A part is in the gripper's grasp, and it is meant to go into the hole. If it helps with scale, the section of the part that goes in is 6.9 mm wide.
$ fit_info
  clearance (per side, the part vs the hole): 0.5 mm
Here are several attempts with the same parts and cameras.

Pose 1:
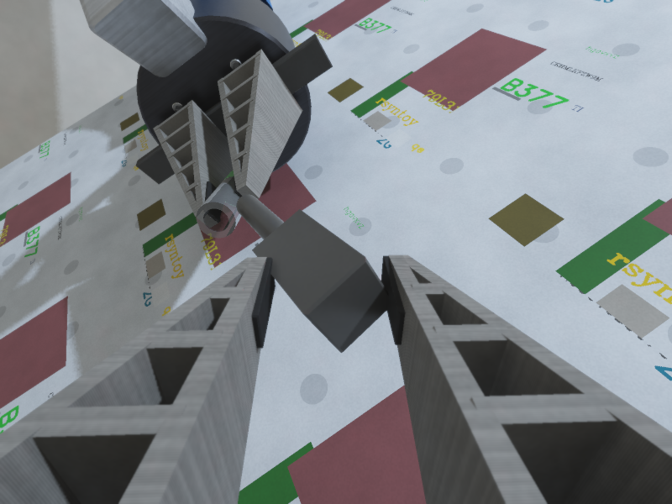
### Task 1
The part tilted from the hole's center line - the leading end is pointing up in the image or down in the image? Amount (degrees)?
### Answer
1 degree down
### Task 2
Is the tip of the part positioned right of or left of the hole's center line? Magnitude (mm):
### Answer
11 mm right
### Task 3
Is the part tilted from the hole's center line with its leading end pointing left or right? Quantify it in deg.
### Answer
28 degrees left
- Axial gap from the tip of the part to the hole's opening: 2 mm

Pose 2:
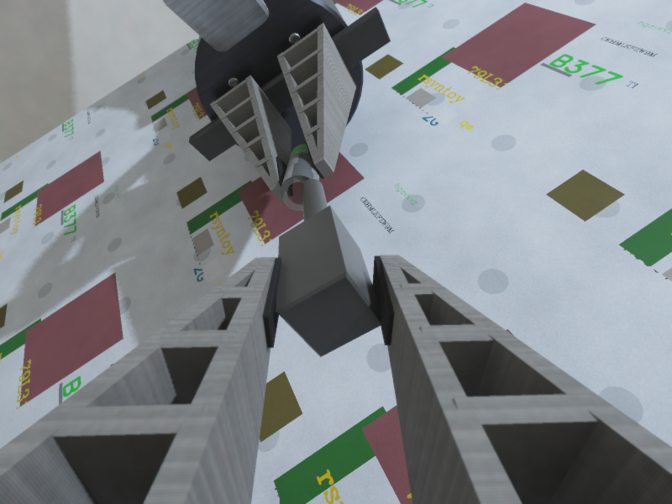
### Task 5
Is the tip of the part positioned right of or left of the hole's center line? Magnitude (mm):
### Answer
4 mm right
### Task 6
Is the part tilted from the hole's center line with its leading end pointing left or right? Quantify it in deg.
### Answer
5 degrees left
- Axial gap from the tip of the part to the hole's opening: 2 mm

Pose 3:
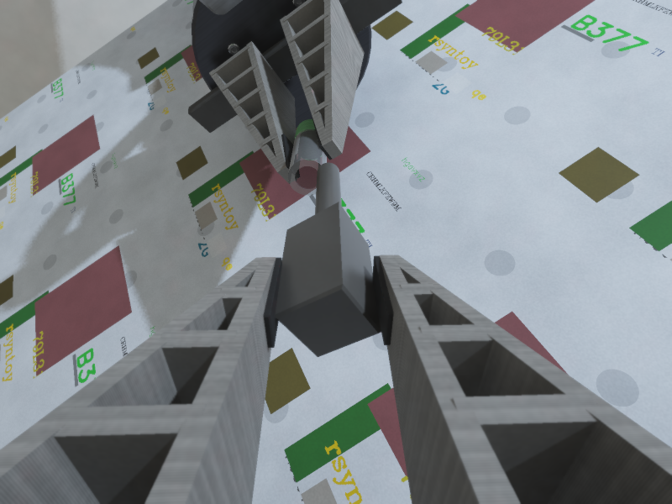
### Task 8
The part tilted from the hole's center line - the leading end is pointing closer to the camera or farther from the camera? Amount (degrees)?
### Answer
0 degrees
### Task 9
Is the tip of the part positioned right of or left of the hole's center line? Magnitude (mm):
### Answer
6 mm right
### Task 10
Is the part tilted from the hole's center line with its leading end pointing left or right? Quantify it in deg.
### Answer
1 degree right
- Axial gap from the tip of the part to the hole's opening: 2 mm

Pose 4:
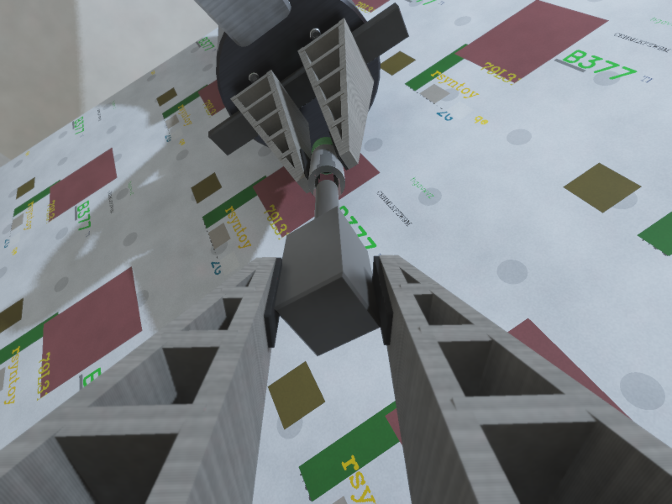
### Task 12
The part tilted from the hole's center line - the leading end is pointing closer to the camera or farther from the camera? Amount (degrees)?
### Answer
0 degrees
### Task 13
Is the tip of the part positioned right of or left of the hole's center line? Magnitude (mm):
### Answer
0 mm
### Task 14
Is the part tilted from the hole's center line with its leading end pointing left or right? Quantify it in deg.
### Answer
0 degrees
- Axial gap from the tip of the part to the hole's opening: 6 mm

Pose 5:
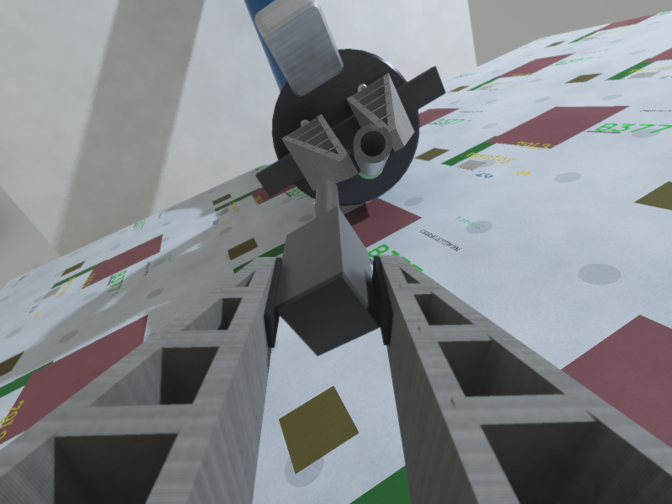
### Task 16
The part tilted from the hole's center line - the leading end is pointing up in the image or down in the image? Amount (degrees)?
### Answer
26 degrees up
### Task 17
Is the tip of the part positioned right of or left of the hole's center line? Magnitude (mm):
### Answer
14 mm left
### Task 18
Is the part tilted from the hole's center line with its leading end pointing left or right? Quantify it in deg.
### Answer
5 degrees left
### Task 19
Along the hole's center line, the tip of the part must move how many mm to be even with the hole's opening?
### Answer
Can't tell exactly from nearly end-on: roughly 0 to 10 mm. A side view would help.

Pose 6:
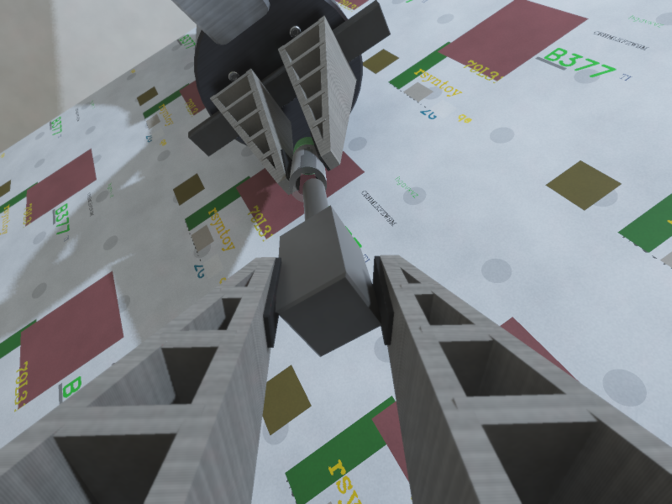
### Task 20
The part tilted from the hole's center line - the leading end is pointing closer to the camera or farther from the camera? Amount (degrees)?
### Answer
0 degrees
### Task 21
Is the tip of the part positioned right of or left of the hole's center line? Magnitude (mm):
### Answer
2 mm right
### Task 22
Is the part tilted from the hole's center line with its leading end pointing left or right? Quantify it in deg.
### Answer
3 degrees left
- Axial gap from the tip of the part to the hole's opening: 4 mm

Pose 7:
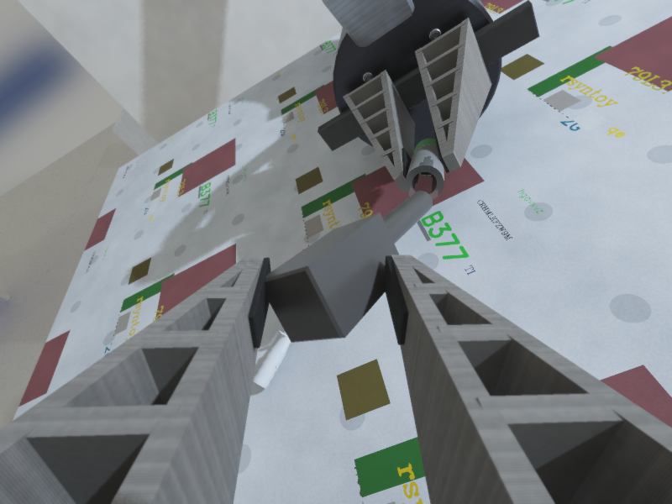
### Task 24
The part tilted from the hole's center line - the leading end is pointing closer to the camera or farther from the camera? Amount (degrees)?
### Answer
0 degrees
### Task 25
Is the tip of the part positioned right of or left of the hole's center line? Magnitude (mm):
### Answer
0 mm
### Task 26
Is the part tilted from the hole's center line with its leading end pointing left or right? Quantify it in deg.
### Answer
17 degrees right
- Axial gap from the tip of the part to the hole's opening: 12 mm
